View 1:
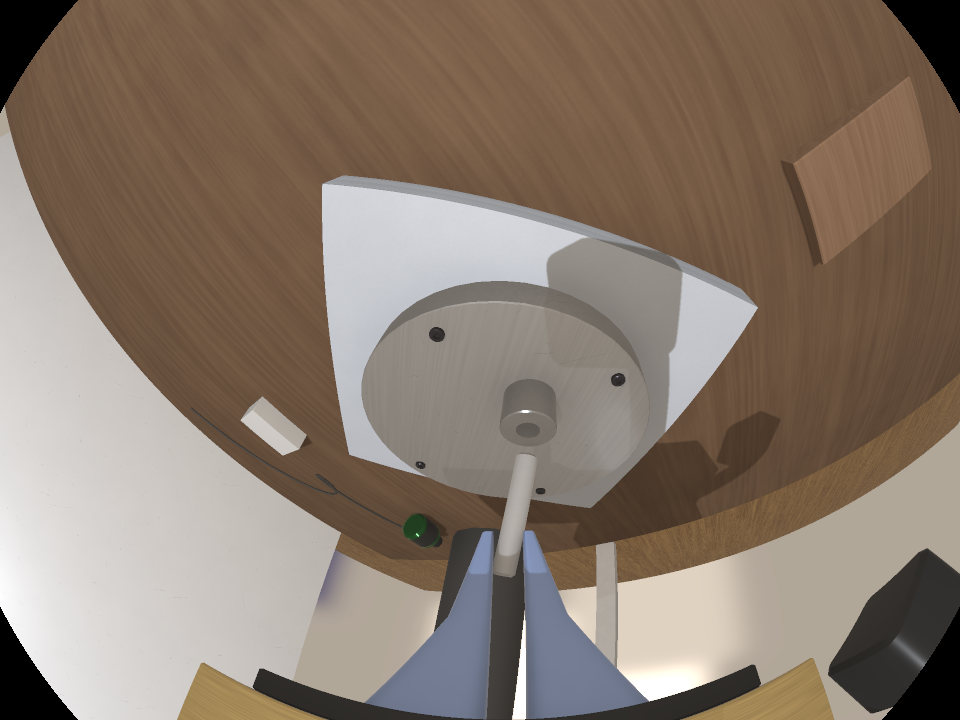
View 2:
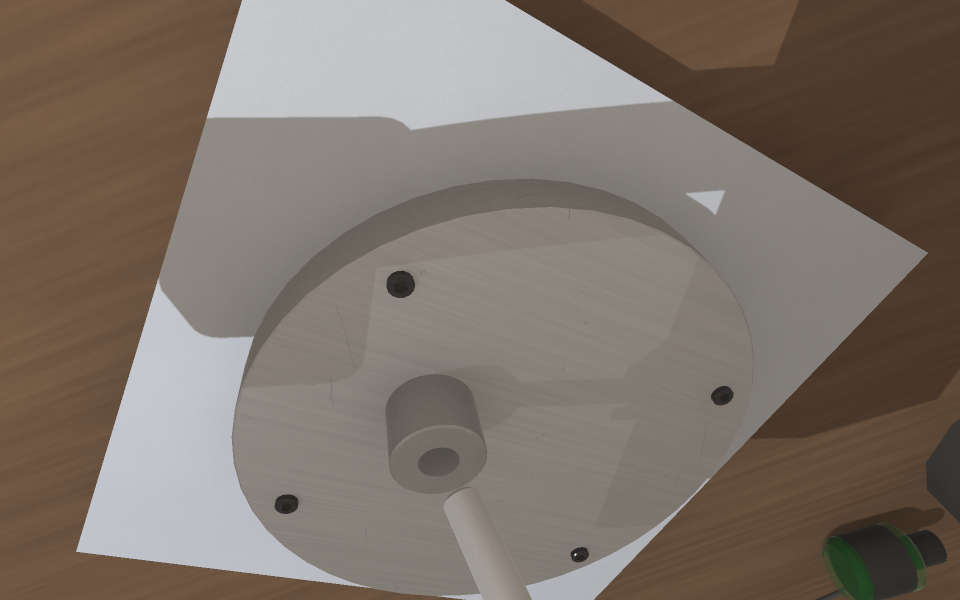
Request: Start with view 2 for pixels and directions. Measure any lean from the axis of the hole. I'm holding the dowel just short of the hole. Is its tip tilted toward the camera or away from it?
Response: Toward the camera.

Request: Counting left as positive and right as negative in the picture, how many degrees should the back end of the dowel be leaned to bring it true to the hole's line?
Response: 13.5°

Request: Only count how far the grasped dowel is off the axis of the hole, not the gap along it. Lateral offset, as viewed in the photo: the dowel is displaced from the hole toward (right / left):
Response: Right

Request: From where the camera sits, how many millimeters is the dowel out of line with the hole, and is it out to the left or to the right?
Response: 2.6 mm, to the right
